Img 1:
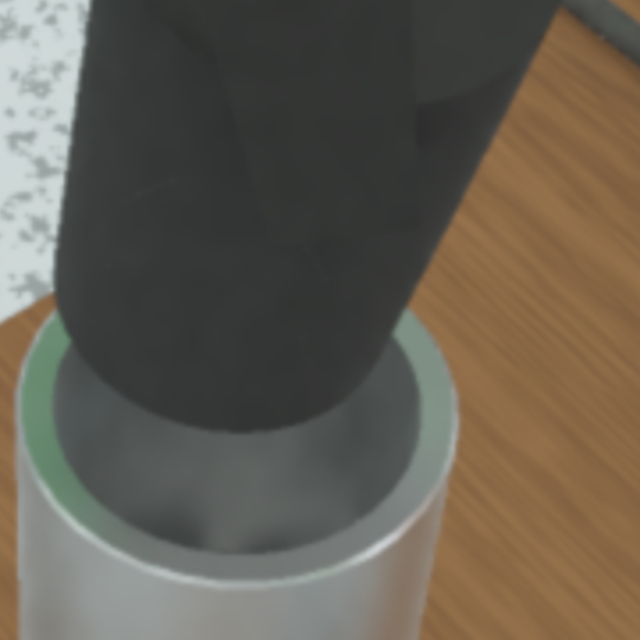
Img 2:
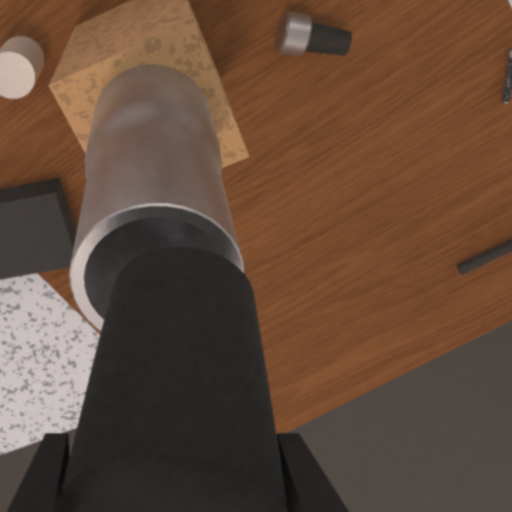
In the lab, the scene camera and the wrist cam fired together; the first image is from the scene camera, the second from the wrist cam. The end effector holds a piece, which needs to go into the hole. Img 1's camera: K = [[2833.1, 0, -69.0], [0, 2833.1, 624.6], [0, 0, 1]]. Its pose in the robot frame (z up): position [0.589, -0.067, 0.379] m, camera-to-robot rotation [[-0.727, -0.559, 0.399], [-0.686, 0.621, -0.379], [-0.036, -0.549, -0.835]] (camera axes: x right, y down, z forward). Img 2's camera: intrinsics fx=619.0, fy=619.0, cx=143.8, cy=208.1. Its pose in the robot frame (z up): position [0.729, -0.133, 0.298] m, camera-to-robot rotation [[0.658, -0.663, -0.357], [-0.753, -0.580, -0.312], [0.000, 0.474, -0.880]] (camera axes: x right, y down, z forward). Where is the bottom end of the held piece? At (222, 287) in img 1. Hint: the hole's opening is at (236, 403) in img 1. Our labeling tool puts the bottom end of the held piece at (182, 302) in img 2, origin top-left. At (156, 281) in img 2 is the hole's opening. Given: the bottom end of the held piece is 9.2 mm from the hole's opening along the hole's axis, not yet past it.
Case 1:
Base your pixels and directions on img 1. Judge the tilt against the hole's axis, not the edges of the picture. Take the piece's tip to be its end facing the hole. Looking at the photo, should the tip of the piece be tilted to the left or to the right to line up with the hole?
To the right.

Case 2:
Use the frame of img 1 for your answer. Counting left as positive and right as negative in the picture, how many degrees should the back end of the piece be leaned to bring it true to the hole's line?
8°

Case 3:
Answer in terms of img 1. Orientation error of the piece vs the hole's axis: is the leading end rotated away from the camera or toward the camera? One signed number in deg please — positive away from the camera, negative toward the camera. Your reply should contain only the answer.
4

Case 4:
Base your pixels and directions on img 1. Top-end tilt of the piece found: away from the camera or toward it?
The top end is tilted 4° toward the camera.

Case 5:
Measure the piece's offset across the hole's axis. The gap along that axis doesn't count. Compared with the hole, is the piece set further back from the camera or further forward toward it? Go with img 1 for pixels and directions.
Further back

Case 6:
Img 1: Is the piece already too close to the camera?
No
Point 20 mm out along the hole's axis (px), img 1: (250, 244)
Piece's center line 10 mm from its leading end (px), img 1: (245, 213)
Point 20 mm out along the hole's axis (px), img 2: (158, 345)
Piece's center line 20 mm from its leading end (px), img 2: (178, 385)
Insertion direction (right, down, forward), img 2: [0.00, -0.47, 0.88]
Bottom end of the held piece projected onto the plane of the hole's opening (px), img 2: (179, 275)
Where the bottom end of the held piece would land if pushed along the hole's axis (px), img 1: (216, 358)
